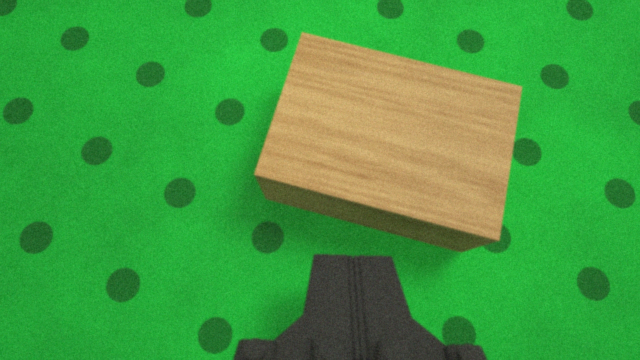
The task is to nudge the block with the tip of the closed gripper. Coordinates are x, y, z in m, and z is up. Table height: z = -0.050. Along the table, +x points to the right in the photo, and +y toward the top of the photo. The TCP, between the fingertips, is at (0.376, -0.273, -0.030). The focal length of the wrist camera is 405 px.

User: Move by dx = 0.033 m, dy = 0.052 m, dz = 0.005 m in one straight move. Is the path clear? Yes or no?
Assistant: No

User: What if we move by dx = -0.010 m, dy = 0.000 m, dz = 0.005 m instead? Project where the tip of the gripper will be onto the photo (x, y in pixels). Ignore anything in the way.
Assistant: (315, 279)

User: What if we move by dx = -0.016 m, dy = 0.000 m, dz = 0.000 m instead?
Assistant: (292, 280)

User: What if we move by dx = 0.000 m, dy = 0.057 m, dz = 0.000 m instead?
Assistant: (346, 93)
